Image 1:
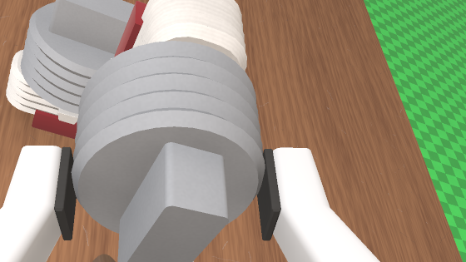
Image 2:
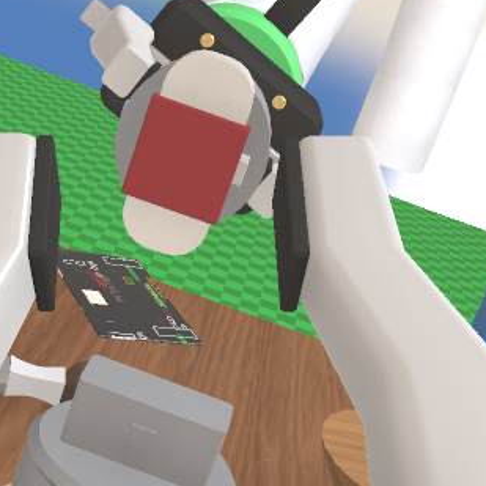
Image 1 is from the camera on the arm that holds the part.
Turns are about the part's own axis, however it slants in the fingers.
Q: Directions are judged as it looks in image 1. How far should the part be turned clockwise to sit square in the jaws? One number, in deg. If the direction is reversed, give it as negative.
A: -21
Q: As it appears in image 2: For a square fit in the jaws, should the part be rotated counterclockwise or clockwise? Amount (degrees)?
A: Clockwise, 21°
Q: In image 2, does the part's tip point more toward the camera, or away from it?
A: Toward
